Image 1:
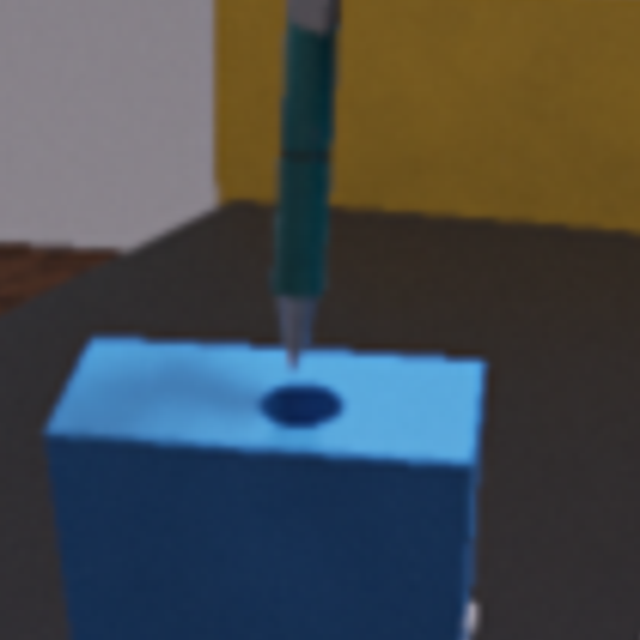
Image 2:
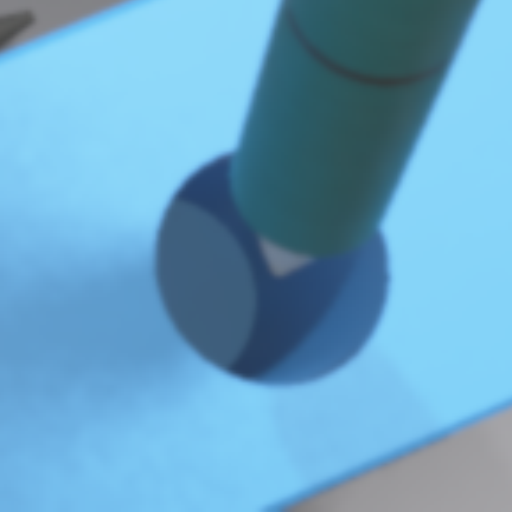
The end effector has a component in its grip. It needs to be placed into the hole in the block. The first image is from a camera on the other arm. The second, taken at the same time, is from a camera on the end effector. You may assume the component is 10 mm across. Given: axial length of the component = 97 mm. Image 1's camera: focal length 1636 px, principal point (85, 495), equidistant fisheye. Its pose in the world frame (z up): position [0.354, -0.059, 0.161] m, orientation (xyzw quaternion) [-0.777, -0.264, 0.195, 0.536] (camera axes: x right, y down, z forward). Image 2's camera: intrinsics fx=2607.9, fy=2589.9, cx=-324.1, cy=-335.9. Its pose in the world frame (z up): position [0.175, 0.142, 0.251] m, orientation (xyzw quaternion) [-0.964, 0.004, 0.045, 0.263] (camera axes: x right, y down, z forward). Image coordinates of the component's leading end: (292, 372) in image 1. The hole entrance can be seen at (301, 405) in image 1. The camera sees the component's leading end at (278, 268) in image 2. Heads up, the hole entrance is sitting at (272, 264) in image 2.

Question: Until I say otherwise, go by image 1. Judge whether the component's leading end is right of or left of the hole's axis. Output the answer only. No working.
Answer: Left
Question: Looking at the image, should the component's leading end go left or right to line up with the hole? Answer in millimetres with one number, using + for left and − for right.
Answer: -1.5
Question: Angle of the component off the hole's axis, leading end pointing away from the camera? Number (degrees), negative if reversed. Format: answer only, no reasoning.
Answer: -17
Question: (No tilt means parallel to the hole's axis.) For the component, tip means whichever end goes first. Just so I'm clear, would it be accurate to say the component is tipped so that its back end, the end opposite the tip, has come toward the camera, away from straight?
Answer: No
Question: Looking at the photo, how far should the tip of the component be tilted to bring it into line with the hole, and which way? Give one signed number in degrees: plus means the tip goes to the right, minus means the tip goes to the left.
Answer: 5°
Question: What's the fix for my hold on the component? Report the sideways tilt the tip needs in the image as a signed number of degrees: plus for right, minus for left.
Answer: 5°
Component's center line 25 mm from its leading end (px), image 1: (300, 243)
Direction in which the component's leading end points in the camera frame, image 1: [-0.03, 0.94, 0.33]
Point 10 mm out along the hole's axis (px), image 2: (306, 255)
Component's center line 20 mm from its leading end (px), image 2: (320, 154)
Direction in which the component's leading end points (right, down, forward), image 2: [0.06, 0.55, 0.83]
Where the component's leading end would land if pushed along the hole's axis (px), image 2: (253, 274)
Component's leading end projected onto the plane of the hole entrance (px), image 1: (293, 405)
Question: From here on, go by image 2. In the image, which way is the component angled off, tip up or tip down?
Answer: Tip down
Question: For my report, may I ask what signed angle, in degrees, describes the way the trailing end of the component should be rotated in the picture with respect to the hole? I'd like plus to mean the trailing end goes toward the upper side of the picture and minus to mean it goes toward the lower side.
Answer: -17°
